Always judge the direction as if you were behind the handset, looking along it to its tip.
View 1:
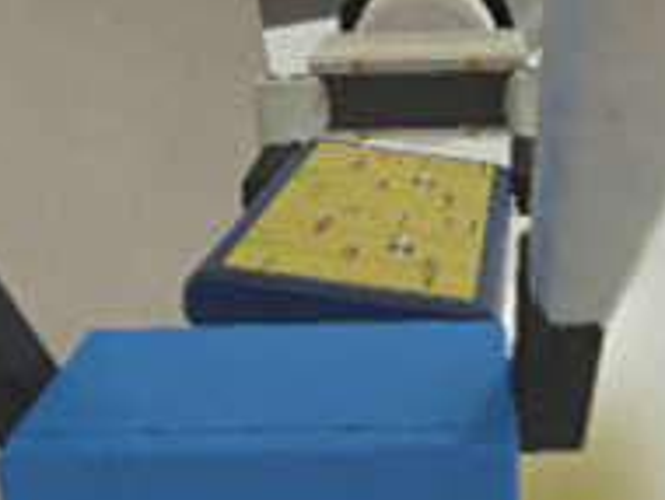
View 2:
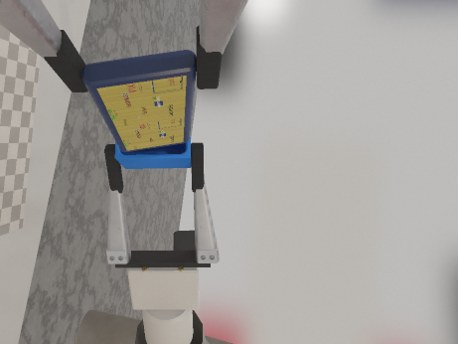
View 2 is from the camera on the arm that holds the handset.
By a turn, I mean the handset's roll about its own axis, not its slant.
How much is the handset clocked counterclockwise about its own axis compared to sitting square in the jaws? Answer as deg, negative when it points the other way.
9
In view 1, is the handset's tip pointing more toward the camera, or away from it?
Toward
